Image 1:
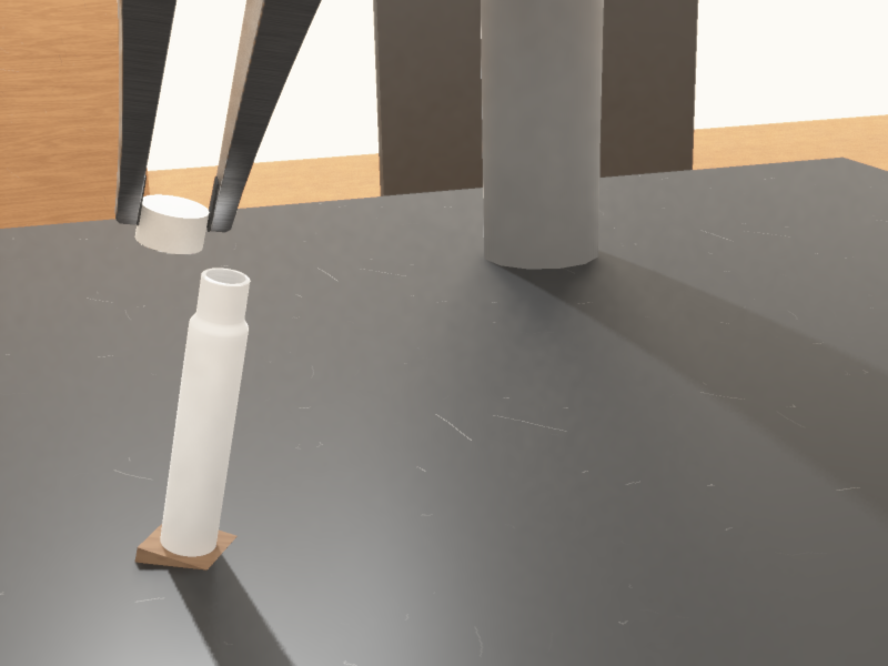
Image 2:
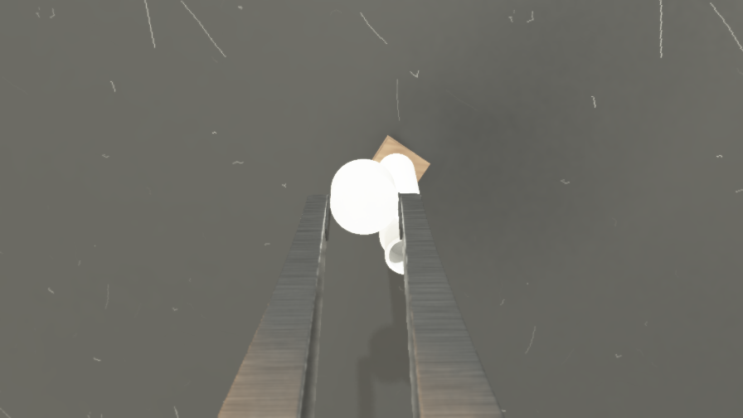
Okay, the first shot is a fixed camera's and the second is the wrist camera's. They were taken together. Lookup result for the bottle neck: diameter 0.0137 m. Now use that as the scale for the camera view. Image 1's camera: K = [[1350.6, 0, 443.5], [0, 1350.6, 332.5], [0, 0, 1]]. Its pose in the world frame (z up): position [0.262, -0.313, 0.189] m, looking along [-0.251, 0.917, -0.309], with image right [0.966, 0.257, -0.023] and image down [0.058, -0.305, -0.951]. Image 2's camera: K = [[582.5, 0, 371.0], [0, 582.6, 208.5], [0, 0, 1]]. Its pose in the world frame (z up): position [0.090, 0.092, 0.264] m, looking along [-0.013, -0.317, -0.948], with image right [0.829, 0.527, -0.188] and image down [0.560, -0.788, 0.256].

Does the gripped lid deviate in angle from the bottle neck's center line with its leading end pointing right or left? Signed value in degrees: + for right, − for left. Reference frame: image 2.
-2

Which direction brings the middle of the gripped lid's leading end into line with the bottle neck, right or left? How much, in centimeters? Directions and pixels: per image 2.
1.2 cm right

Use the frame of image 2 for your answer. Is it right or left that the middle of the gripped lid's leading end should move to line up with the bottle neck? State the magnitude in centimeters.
1.2 cm right

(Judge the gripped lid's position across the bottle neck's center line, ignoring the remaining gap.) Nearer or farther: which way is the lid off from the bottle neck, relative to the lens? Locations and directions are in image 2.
Nearer

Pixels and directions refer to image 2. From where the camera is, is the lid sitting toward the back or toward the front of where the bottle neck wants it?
front
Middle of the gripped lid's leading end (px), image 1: [168, 242]
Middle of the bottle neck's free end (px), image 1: [225, 276]
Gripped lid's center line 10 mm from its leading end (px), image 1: [174, 210]
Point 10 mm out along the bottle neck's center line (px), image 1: [230, 243]
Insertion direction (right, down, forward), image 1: [-0.19, 0.91, 0.36]
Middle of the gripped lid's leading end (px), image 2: [363, 189]
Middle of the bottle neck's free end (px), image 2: [406, 255]
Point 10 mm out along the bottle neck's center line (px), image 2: [408, 270]
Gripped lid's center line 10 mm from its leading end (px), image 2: [364, 201]
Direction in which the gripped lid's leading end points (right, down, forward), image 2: [-0.04, -0.37, 0.93]
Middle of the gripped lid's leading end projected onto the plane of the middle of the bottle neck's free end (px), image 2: [363, 189]
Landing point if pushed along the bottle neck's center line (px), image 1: [168, 244]
